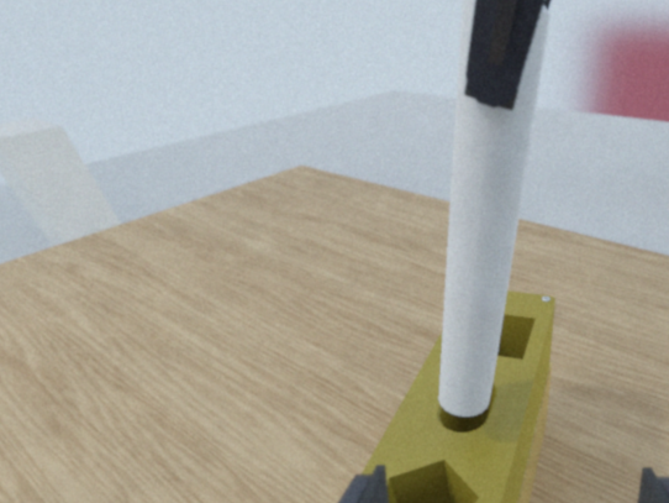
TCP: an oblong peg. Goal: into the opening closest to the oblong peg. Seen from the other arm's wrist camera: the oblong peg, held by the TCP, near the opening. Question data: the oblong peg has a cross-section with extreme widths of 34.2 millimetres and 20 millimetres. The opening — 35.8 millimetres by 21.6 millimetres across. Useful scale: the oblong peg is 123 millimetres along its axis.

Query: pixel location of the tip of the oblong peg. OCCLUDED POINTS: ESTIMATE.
[466, 389]
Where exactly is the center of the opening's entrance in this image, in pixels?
[468, 400]
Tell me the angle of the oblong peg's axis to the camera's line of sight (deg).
49
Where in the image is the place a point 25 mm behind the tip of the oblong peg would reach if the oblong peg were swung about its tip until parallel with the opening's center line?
[463, 341]
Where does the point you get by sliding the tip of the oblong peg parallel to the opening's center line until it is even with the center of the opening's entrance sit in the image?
[469, 417]
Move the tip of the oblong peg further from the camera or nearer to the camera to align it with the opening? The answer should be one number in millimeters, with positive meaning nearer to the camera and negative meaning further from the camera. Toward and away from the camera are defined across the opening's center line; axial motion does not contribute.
-9.8
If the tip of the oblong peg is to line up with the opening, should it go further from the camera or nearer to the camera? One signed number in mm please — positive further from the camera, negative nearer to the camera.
9.8
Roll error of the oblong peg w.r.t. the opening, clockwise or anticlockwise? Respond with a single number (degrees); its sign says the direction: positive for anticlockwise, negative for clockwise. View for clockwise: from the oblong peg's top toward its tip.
7
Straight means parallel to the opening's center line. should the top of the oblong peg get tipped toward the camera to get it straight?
yes
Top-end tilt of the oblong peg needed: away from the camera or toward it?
The top end needs tilting 2° toward the camera.
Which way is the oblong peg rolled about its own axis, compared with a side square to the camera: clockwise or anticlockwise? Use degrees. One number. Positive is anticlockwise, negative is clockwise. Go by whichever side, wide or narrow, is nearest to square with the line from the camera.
-5
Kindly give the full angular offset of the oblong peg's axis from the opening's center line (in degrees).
8
